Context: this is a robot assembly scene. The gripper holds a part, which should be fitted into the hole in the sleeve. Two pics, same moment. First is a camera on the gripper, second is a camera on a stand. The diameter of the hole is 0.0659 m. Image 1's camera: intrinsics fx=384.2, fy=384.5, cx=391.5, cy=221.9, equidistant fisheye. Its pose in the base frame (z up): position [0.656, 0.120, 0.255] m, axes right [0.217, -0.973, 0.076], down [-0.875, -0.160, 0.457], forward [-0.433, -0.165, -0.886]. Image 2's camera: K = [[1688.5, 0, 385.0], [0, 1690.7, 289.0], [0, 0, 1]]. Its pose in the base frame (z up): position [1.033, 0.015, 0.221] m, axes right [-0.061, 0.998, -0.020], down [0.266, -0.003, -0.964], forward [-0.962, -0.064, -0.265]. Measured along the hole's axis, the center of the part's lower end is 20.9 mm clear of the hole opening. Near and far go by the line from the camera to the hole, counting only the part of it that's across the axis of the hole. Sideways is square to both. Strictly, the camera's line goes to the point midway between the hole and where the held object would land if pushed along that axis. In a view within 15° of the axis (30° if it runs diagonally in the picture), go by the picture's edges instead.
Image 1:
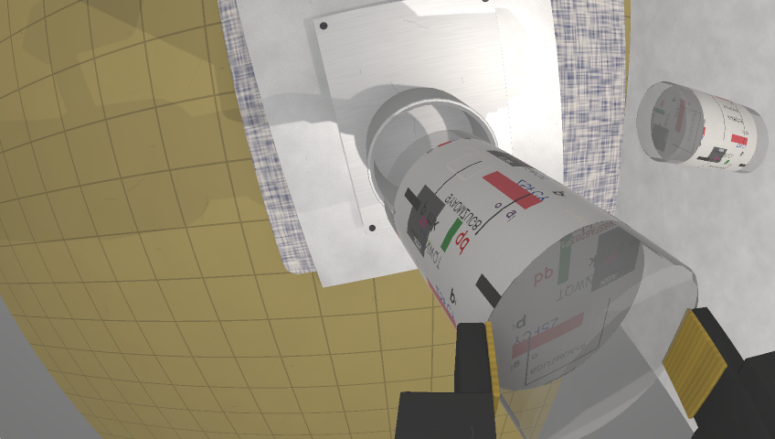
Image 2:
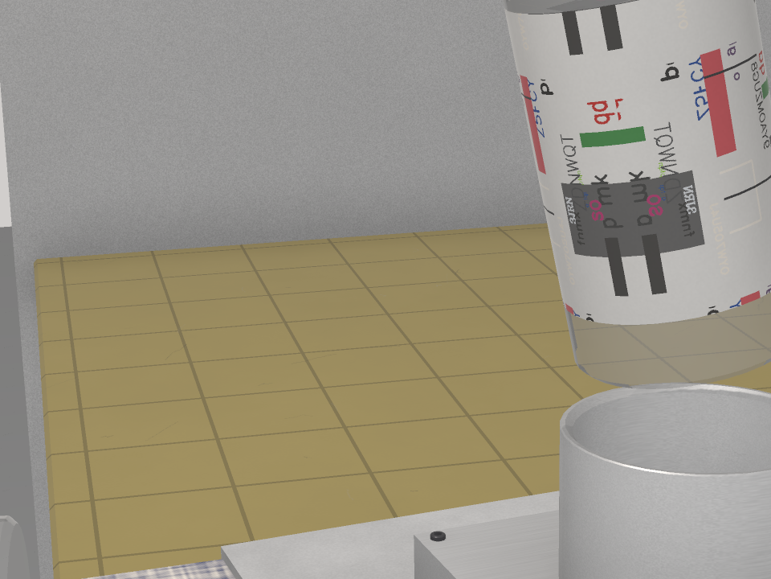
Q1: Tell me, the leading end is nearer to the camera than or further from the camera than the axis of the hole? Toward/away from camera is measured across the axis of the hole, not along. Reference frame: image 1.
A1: further
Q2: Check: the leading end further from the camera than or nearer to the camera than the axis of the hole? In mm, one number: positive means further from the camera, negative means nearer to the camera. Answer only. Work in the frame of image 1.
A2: 5.0
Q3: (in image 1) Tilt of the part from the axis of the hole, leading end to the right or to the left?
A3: left
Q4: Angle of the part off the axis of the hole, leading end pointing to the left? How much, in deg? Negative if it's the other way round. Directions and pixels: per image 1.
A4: 10
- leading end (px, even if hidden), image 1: [443, 190]
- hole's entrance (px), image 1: [435, 165]
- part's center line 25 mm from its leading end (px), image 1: [465, 211]
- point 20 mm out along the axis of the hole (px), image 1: [442, 179]
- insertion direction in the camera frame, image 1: [-0.08, -0.46, 0.89]
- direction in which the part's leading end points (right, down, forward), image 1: [-0.27, -0.44, 0.86]
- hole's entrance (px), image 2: [695, 425]
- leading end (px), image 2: [689, 345]
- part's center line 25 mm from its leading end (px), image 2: [673, 258]
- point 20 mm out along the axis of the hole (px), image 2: [697, 354]
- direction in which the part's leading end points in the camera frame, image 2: [0.22, 0.93, 0.30]
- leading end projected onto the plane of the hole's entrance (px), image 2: [687, 418]
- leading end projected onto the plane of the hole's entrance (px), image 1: [435, 175]
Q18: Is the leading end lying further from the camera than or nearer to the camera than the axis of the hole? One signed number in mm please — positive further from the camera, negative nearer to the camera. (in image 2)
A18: 5.0
